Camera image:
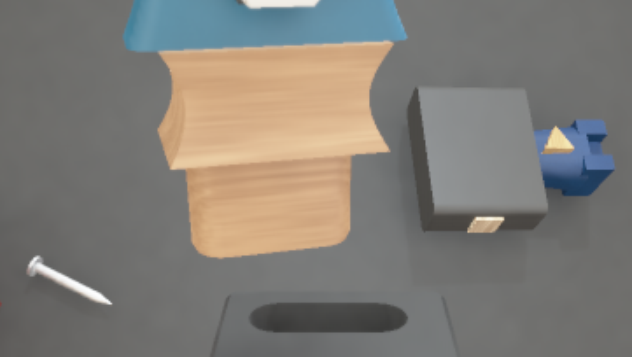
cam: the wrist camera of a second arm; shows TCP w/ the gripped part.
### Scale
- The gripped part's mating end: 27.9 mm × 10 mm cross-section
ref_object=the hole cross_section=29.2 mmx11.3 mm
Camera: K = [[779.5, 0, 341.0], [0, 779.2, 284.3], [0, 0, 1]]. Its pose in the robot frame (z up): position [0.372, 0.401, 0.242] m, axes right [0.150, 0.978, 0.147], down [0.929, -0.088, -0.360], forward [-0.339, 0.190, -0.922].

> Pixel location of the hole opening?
[328, 317]
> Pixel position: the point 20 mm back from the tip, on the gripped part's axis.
[268, 129]
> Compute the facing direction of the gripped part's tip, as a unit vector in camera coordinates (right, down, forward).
[0.00, 0.90, 0.44]
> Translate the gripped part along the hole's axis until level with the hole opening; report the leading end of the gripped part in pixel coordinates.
[275, 315]
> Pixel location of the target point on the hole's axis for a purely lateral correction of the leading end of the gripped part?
[328, 242]
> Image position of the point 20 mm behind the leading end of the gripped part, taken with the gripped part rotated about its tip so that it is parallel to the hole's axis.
[268, 129]
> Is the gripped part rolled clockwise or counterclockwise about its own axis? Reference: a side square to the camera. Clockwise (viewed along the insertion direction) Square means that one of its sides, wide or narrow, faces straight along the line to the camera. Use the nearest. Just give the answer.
counterclockwise
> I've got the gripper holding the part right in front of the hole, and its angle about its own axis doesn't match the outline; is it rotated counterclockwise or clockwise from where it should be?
It's rotated 16° counterclockwise from where it should be.
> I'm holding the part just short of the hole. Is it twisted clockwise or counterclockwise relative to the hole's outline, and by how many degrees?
Counterclockwise, 16 degrees.
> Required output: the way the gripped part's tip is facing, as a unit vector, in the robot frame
[0.68, 0.00, -0.73]
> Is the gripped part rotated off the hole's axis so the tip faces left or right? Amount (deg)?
0°
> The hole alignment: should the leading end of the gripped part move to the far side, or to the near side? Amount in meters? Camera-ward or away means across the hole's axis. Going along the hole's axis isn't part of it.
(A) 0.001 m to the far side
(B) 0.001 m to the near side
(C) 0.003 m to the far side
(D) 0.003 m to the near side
B
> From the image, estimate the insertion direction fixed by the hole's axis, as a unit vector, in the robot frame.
[0.68, 0.00, -0.73]
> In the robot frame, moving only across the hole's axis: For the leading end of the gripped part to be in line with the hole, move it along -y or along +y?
+y
